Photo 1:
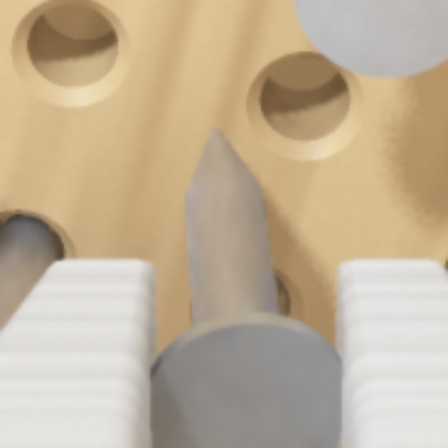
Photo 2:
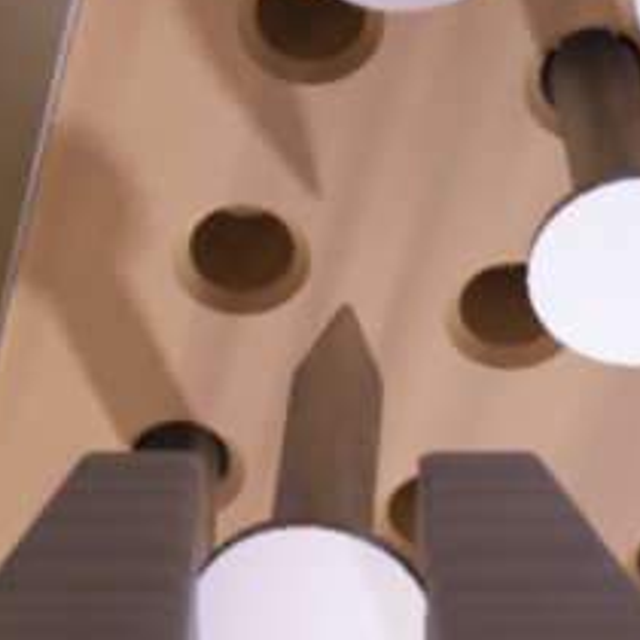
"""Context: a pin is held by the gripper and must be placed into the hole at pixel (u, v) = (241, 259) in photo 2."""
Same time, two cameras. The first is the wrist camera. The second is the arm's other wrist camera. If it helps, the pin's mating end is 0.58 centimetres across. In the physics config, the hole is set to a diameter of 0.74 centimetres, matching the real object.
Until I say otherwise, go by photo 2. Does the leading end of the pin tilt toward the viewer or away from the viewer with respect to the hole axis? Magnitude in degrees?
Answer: 5° away
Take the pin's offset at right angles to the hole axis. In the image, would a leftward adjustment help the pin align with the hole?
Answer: Yes
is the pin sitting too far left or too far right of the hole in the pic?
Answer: too far right
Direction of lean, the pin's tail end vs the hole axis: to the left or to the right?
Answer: Left
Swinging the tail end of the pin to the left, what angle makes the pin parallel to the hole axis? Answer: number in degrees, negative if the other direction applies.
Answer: -5
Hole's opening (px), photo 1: (305, 106)
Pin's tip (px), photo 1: (216, 132)
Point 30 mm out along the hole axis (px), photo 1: (322, 334)
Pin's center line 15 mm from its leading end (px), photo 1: (230, 257)
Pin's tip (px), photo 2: (346, 308)
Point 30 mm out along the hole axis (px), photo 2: (223, 604)
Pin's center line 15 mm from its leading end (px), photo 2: (330, 453)
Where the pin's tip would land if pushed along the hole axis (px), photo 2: (345, 262)
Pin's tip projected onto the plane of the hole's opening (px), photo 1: (217, 103)
